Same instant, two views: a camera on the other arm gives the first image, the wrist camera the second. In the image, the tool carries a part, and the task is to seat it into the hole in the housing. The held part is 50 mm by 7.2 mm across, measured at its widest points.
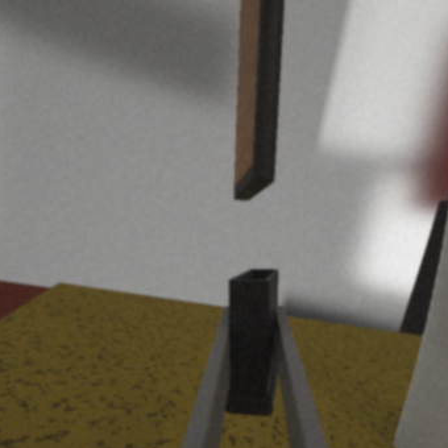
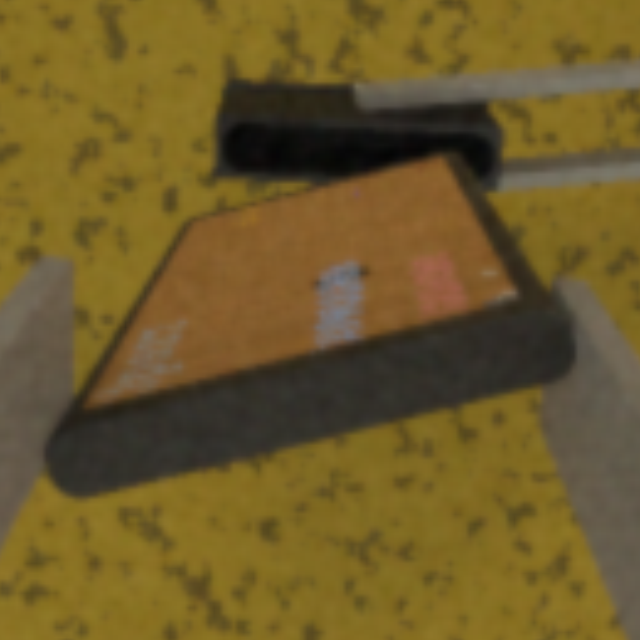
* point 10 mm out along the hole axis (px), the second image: [359, 162]
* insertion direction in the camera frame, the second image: [-0.01, -0.28, 0.96]
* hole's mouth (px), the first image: [258, 273]
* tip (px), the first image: [250, 192]
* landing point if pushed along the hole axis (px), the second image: [323, 171]
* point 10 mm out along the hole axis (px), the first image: [258, 246]
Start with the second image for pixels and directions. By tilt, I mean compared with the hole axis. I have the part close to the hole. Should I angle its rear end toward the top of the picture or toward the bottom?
Bottom
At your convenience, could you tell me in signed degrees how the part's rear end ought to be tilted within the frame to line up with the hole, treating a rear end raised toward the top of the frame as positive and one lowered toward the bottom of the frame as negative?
-2°
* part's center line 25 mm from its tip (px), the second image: [320, 233]
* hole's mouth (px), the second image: [358, 153]
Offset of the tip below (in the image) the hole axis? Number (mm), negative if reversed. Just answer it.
3.6
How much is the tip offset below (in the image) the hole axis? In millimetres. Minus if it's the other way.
3.6
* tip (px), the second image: [323, 204]
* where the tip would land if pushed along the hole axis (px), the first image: [250, 272]
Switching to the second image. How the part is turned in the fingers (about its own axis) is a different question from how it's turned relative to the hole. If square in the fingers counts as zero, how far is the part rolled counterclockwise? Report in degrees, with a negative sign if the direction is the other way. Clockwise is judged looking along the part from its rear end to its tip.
17
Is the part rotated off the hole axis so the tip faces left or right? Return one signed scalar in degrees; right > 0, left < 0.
1
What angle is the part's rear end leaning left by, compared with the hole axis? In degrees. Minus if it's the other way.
1
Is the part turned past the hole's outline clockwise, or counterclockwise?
counterclockwise
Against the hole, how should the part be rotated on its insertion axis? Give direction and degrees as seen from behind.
Clockwise 17°
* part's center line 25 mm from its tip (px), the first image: [253, 119]
